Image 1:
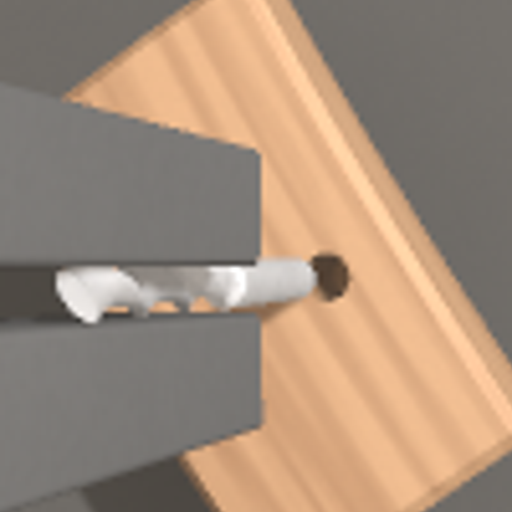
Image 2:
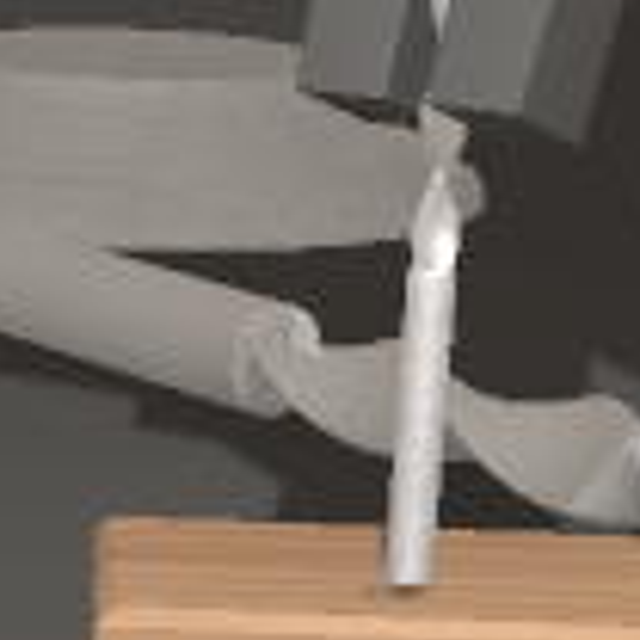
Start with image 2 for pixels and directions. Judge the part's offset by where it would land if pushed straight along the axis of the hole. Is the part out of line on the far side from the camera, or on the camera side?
On the far side from the camera, 2.3 mm.
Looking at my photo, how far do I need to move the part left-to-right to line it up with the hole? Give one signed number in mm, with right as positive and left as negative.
-1.0 mm
